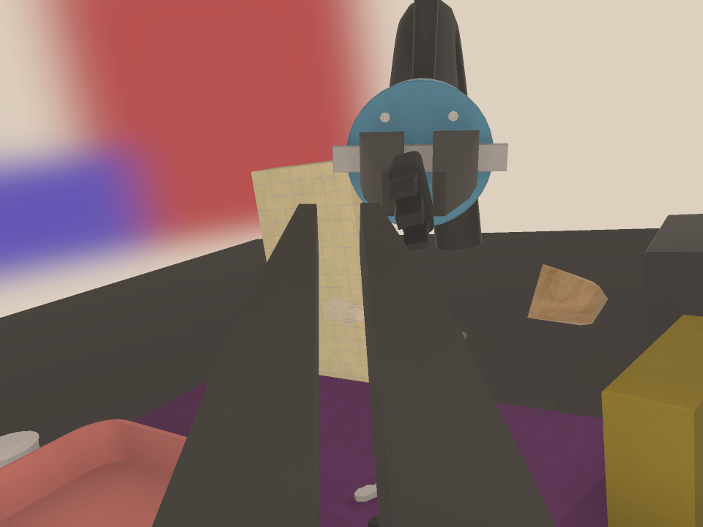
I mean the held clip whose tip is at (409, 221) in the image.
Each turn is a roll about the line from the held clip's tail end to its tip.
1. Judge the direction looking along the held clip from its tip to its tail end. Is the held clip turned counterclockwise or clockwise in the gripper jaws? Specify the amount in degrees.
14° counterclockwise
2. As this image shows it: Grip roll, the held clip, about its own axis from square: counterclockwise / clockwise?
counterclockwise
